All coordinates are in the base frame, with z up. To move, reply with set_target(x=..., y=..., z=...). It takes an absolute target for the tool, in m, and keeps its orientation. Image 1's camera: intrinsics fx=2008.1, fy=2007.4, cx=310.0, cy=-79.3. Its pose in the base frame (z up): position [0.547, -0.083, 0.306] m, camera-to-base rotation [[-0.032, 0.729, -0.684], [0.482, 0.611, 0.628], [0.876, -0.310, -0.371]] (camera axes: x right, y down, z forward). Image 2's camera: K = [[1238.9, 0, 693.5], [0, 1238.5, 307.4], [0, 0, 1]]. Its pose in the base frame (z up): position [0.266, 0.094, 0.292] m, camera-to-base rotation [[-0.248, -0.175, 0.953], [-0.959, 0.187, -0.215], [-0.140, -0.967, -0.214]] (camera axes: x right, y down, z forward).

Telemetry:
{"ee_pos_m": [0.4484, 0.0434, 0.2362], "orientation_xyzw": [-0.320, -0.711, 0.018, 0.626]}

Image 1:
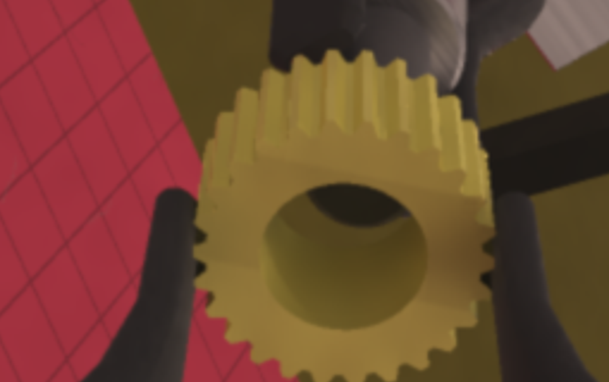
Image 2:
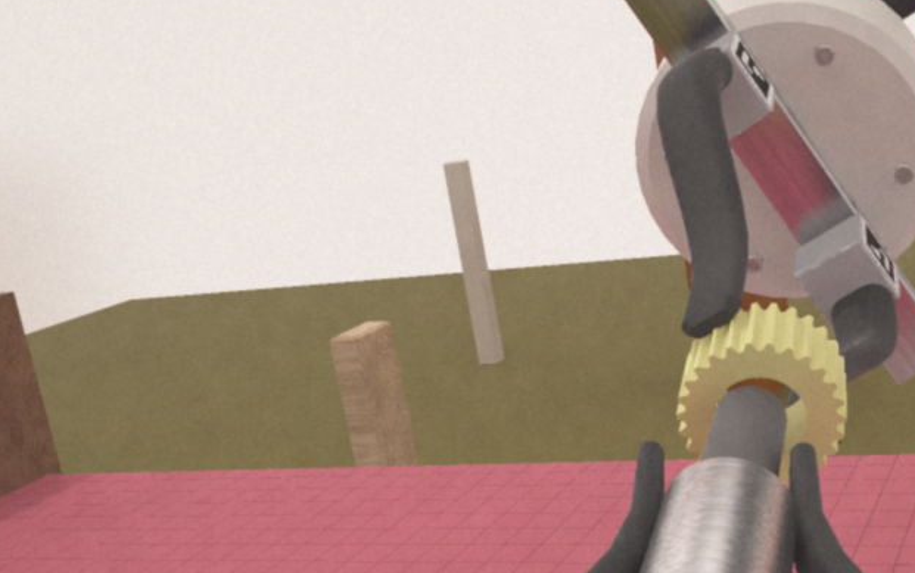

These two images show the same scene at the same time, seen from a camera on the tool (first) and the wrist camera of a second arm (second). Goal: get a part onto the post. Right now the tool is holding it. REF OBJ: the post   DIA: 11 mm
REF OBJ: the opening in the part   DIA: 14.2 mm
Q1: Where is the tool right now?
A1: [0.4484, 0.0434, 0.2362]

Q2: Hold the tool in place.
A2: set_target(x=0.4484, y=0.0434, z=0.2362)
